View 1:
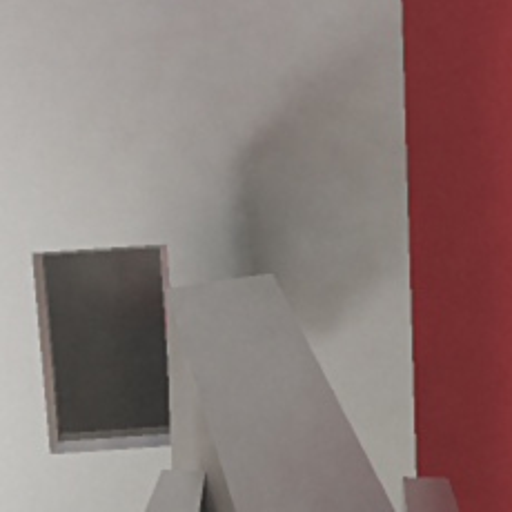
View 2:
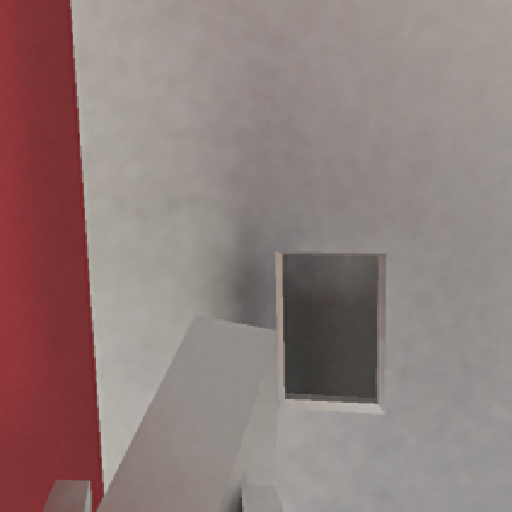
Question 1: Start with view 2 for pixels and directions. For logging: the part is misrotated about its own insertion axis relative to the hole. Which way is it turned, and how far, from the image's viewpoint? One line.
clockwise 2 degrees
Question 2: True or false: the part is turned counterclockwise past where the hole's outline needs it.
False
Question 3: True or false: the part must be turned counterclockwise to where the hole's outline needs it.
True
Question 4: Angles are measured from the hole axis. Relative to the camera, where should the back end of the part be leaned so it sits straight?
Toward the camera
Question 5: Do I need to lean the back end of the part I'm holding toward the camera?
Yes.
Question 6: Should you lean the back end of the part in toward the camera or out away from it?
toward
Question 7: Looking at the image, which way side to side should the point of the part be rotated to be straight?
Left
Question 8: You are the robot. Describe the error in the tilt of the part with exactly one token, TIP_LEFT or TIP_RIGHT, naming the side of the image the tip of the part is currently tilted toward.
TIP_RIGHT
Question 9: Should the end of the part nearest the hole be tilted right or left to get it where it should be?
left
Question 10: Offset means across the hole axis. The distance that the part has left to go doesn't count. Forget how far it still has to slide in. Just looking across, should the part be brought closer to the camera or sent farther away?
closer
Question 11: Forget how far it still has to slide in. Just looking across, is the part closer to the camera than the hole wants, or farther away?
farther away
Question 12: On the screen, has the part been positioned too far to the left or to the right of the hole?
It has been positioned too far to the left.
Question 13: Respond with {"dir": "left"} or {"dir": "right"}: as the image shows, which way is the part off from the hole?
{"dir": "left"}
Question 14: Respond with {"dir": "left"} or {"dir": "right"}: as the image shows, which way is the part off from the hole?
{"dir": "left"}
